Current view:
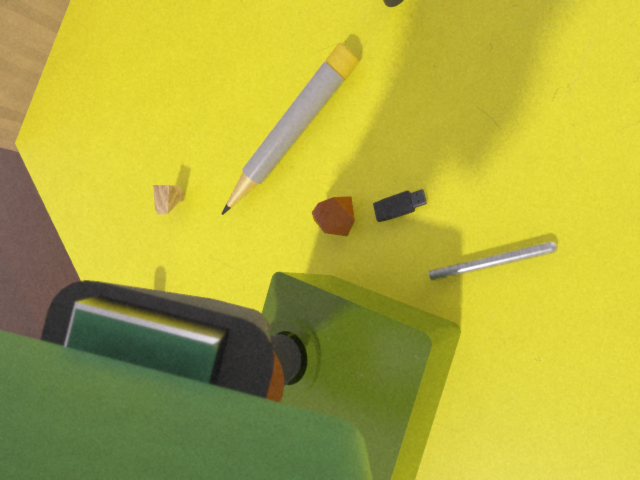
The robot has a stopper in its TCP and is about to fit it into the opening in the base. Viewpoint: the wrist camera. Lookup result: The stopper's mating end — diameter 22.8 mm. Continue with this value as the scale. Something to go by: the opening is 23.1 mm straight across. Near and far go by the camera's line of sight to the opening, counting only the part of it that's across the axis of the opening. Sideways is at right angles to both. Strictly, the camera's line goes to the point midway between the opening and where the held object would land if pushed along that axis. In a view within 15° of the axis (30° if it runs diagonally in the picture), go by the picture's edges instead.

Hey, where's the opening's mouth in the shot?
[286, 357]
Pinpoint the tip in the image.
[280, 357]
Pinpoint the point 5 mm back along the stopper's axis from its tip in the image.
[274, 360]
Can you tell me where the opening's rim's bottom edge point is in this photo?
[291, 384]
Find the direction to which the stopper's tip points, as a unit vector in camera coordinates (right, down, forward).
[0.35, 0.04, 0.94]
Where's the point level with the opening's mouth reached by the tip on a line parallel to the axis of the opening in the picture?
[283, 356]
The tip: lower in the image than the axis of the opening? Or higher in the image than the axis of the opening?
Higher
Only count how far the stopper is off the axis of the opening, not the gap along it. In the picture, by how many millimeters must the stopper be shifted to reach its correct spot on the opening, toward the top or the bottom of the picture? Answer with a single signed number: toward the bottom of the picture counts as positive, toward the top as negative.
+0.7 mm
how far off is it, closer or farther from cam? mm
farther, 1.3 mm
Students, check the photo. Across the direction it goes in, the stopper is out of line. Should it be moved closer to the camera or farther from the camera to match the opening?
Closer
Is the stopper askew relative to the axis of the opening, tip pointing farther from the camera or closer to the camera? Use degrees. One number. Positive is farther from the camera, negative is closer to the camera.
11
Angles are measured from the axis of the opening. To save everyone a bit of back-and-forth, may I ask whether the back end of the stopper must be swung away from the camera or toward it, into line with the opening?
Away
